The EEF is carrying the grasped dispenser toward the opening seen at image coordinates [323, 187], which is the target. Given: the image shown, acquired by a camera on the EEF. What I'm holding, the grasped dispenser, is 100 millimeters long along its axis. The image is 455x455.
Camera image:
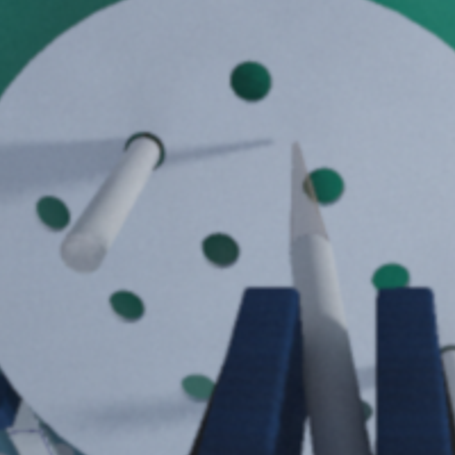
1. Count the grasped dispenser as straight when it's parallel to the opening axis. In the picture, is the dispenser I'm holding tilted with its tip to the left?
Yes

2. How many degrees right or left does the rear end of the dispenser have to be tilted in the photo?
3° left.

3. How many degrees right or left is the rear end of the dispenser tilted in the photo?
3° right.

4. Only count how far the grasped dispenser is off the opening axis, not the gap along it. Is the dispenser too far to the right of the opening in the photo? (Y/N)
N

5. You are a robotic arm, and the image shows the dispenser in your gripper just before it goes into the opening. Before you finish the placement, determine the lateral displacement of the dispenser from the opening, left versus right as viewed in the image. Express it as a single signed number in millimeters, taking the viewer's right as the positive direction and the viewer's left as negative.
-6 mm

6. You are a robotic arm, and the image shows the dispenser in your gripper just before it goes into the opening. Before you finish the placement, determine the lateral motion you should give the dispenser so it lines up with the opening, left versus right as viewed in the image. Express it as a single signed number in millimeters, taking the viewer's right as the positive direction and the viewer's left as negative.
+6 mm

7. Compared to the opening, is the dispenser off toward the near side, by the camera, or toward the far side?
Toward the near side, 12 mm.

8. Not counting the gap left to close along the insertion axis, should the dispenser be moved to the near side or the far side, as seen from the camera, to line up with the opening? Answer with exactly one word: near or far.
far

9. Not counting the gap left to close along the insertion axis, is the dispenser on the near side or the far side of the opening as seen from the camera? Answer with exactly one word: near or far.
near

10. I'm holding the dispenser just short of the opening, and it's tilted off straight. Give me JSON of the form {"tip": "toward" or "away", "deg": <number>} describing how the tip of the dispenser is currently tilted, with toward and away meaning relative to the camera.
{"tip": "toward", "deg": 9}

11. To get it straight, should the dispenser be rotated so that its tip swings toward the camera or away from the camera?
Away from the camera

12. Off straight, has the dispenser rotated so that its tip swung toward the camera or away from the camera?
Toward the camera
